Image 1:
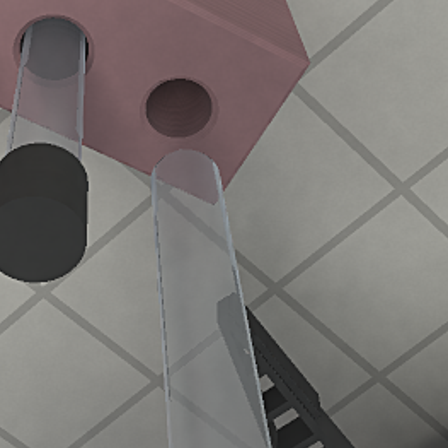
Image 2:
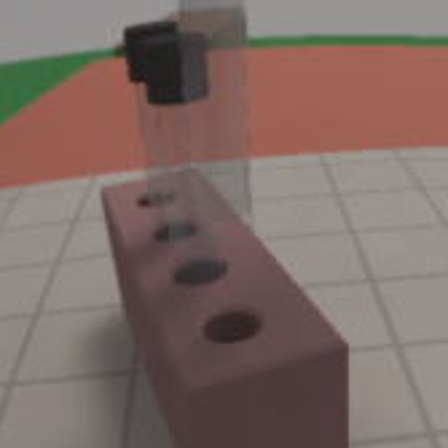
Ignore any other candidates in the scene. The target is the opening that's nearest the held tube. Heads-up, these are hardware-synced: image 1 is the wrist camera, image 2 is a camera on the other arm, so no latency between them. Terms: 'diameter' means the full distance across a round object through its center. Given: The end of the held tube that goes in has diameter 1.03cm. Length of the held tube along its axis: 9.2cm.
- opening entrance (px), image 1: (179, 111)
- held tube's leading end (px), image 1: (184, 177)
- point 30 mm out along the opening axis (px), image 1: (192, 214)
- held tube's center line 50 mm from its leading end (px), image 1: (216, 421)
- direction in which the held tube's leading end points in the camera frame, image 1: [-0.03, -0.37, 0.93]
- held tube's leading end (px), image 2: (222, 212)
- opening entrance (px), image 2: (231, 323)
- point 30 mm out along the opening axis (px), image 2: (215, 177)
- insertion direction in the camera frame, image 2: [0.02, 0.81, 0.59]
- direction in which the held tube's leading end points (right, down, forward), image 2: [-0.01, 0.83, 0.56]
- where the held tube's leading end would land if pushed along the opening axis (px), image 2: (234, 318)
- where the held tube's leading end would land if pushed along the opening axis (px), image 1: (175, 103)
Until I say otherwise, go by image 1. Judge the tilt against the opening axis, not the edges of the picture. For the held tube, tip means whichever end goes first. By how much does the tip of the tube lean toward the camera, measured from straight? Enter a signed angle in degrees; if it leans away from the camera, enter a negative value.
-2°
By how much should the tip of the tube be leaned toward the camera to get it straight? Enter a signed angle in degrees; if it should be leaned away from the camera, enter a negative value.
2°
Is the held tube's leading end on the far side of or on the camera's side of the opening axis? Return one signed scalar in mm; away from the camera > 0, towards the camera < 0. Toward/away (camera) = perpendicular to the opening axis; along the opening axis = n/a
-1.6
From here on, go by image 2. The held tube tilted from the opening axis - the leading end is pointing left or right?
left
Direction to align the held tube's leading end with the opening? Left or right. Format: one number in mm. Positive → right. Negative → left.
-0.7
